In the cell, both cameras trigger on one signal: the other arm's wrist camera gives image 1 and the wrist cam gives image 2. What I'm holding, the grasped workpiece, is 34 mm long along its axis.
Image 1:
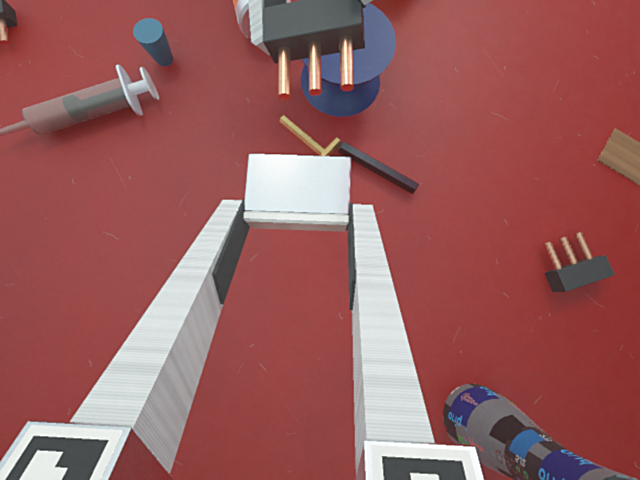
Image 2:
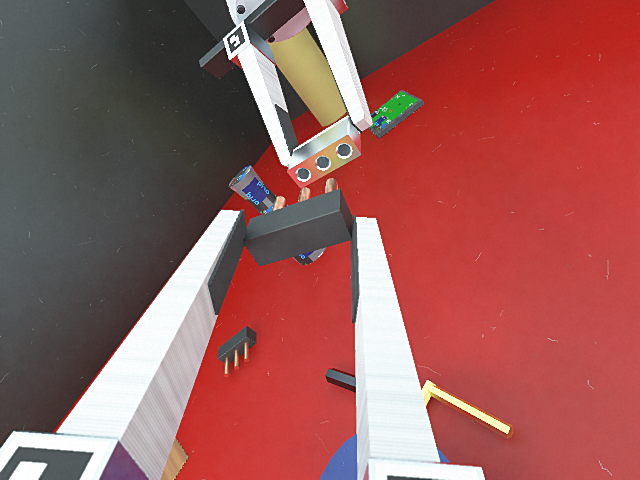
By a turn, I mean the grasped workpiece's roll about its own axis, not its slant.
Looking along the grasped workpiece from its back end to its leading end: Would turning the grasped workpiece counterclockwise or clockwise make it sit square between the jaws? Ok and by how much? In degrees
clockwise, 24°

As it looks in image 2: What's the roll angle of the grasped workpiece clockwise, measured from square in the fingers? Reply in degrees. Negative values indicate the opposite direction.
-24

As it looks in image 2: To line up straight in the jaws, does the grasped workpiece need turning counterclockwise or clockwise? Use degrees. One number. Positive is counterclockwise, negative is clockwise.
-24

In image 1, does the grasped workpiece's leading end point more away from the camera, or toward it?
toward
